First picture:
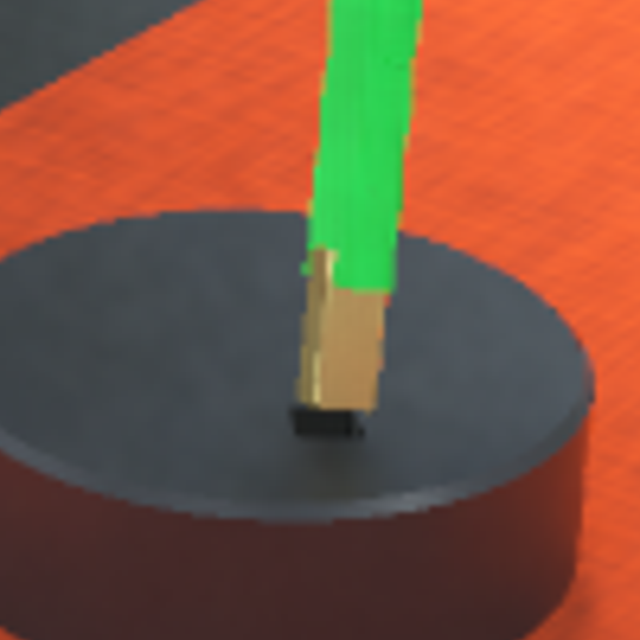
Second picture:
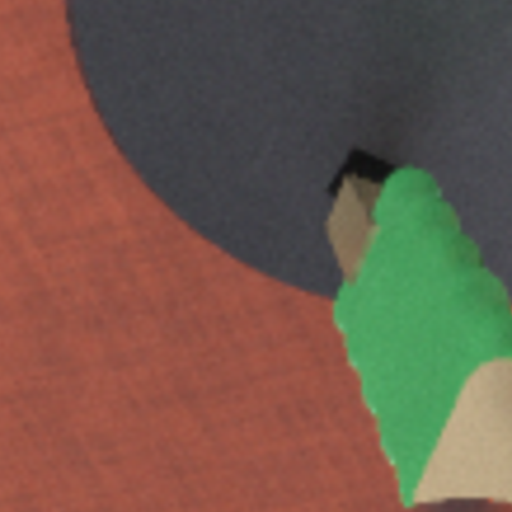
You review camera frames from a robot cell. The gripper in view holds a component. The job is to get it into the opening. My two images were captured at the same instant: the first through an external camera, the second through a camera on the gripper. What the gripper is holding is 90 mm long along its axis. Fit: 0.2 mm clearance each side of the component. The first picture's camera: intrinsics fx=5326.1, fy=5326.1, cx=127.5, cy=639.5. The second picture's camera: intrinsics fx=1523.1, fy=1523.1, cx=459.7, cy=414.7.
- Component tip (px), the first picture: (335, 405)
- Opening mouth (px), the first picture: (326, 422)
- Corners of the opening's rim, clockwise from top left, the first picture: (286, 407), (353, 405), (366, 437), (298, 439)
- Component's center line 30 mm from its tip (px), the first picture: (368, 77)
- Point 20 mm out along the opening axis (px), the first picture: (339, 225)
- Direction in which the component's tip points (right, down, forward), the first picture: [-0.09, 0.98, 0.15]
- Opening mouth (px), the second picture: (368, 184)
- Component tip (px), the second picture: (363, 211)
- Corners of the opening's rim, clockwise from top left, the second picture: (353, 145), (413, 175), (382, 221), (324, 193)
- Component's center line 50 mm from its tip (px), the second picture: (486, 458)
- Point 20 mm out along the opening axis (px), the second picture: (344, 314)
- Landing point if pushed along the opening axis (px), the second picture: (366, 196)
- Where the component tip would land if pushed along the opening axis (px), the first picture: (334, 429)
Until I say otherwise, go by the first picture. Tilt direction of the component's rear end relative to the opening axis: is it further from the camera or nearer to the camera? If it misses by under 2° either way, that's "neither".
Further
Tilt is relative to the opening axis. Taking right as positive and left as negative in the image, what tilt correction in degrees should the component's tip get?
2°
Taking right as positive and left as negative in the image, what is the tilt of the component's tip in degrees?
-2°
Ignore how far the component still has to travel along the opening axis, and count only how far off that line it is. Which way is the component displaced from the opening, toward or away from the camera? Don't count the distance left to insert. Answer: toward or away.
toward
